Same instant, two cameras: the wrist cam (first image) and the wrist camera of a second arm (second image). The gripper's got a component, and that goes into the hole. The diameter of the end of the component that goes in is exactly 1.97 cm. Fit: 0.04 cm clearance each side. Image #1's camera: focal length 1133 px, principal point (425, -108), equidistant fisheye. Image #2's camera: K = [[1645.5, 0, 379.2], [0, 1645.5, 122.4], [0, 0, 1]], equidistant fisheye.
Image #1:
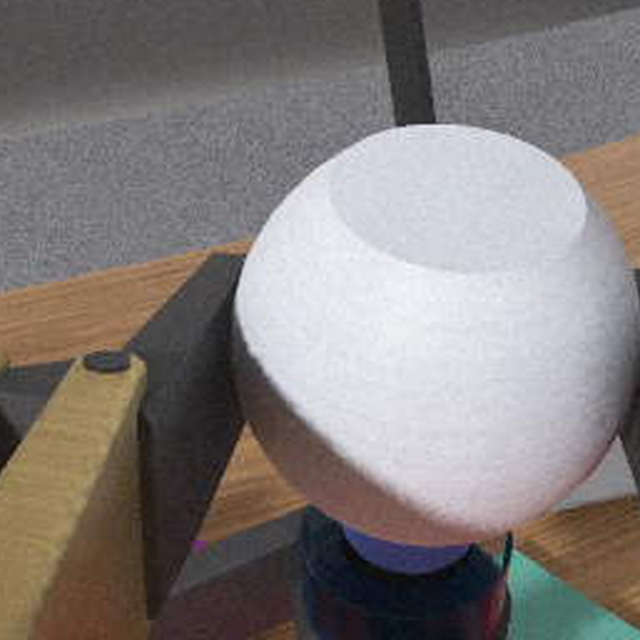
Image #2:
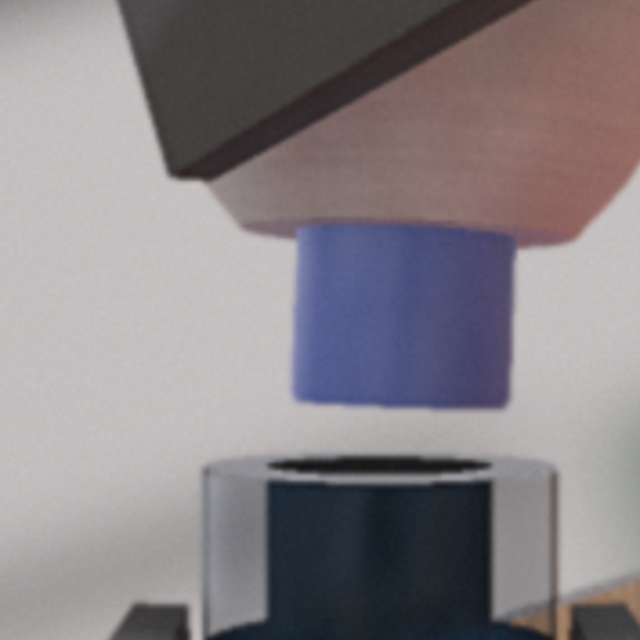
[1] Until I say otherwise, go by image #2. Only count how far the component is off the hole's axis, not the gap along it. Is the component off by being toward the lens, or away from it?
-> Toward the lens, 1.1 mm.

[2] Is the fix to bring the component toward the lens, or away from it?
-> Away from the lens, 1.1 mm.

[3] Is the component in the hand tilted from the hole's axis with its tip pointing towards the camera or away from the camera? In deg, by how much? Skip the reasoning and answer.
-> 2° towards

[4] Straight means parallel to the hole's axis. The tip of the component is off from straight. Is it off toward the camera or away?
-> toward

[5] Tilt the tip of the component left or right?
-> Right

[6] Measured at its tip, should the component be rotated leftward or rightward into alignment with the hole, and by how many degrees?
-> Rightward, 2°
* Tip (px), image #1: (408, 523)
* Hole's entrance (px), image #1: (406, 534)
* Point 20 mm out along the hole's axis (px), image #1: (412, 448)
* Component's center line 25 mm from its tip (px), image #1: (425, 411)
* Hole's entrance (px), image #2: (379, 465)
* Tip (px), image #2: (400, 406)
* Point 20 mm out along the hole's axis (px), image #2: (379, 242)
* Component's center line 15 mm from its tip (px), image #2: (406, 238)
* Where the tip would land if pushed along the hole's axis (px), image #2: (400, 466)
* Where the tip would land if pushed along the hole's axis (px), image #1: (406, 545)
